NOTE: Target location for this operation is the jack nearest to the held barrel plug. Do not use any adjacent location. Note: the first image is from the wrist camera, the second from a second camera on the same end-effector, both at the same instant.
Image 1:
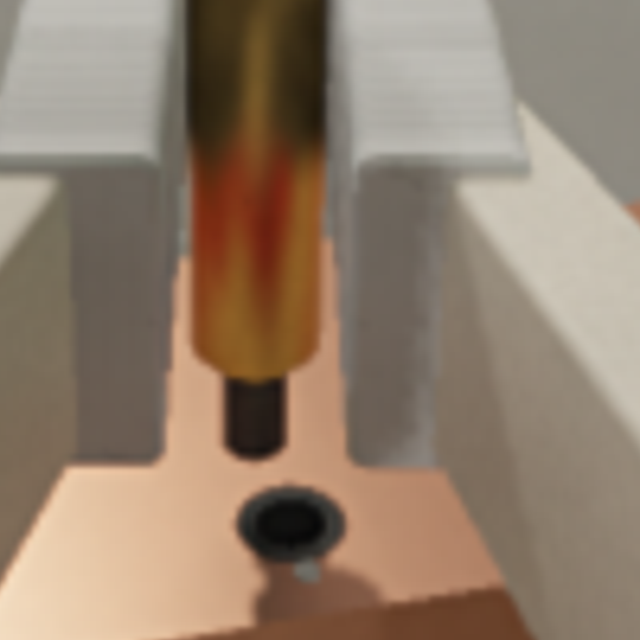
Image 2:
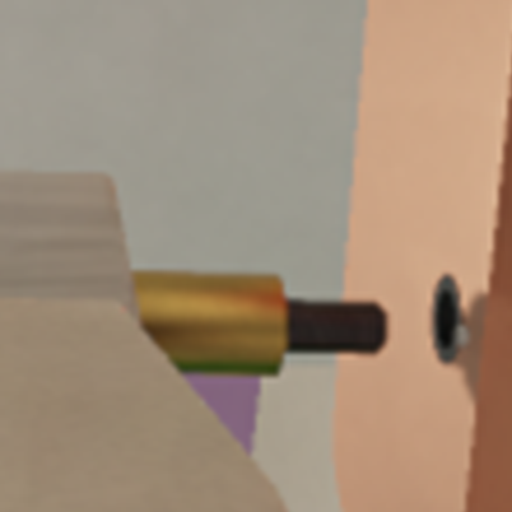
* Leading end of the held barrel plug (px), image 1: [254, 447]
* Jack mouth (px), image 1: [290, 523]
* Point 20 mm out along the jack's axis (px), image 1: [294, 321]
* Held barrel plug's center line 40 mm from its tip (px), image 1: [257, 12]
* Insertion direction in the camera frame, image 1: [-0.01, 0.91, 0.42]
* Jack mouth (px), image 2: [446, 319]
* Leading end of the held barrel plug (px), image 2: [384, 328]
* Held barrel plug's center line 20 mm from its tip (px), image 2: [186, 323]
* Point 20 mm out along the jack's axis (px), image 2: [242, 314]
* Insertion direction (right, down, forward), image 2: [1.00, 0.03, 0.02]
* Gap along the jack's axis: 4.8 mm
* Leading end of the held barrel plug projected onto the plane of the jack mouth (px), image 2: [431, 329]
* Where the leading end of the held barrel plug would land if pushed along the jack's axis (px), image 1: [254, 493]

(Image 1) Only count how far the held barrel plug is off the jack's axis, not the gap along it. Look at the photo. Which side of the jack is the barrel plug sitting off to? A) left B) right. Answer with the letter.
A

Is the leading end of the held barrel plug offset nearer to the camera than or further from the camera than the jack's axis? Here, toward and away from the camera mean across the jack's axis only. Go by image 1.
Further

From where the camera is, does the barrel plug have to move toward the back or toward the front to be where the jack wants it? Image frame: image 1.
front

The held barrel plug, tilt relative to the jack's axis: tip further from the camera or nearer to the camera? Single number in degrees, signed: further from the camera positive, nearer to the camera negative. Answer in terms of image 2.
0
